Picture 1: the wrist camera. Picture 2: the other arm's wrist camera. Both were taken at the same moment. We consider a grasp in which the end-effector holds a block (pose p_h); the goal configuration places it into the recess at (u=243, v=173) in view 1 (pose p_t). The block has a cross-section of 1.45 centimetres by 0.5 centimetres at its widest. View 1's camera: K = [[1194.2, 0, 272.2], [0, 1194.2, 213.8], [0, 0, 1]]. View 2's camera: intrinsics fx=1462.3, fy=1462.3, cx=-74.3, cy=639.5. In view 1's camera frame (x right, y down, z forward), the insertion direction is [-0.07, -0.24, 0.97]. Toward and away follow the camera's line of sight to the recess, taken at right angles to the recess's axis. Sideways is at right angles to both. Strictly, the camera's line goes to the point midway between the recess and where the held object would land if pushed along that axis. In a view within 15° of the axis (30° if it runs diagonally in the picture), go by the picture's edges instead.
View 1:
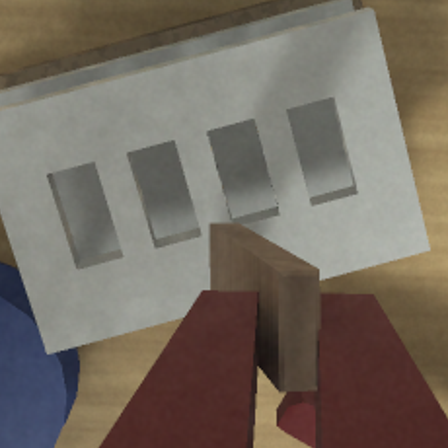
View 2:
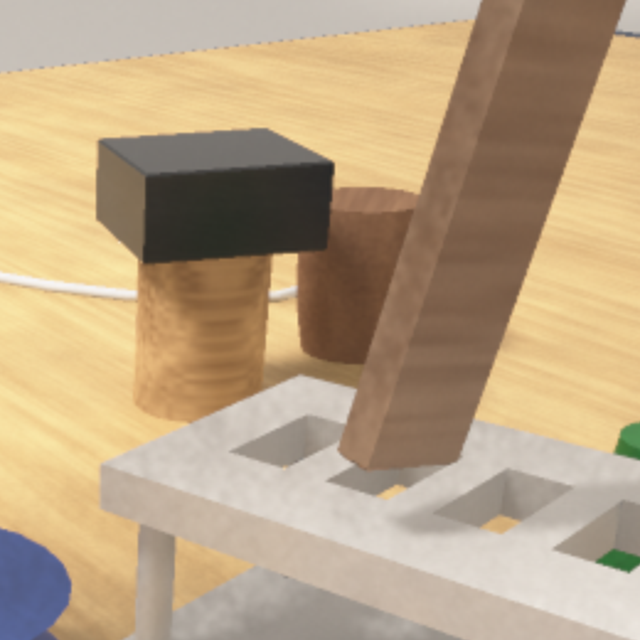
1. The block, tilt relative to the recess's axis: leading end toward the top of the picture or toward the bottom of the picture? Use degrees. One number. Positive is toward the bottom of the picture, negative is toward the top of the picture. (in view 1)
10

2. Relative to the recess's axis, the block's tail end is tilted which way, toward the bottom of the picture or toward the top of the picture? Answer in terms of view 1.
up

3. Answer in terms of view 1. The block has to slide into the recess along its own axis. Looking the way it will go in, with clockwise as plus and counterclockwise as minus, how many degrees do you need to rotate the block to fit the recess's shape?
-15°

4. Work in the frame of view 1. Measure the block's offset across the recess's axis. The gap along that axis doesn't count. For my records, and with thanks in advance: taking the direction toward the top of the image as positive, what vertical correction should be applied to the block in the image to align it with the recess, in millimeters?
+14.7 mm

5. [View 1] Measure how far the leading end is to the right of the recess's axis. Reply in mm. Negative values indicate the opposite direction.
-4.0

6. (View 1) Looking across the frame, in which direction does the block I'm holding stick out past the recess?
To the left.
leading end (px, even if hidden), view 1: (223, 263)
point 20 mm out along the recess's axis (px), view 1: (249, 199)
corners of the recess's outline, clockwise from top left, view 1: (206, 131), (254, 118), (280, 214), (233, 227)
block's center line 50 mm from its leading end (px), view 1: (271, 306)
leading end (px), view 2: (396, 461)
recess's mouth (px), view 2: (504, 499)
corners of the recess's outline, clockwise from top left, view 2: (431, 513), (507, 468), (575, 486), (501, 534)
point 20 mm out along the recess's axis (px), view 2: (532, 337)
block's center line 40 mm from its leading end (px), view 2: (519, 101)
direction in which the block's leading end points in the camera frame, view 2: [-0.16, 0.86, 0.49]
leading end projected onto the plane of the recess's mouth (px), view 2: (389, 516)
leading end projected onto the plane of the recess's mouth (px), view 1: (222, 252)

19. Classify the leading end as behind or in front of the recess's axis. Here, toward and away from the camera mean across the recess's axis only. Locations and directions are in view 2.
in front

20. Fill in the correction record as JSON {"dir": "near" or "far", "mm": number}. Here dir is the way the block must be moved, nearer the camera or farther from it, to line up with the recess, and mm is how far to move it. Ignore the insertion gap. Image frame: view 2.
{"dir": "far", "mm": 8.5}
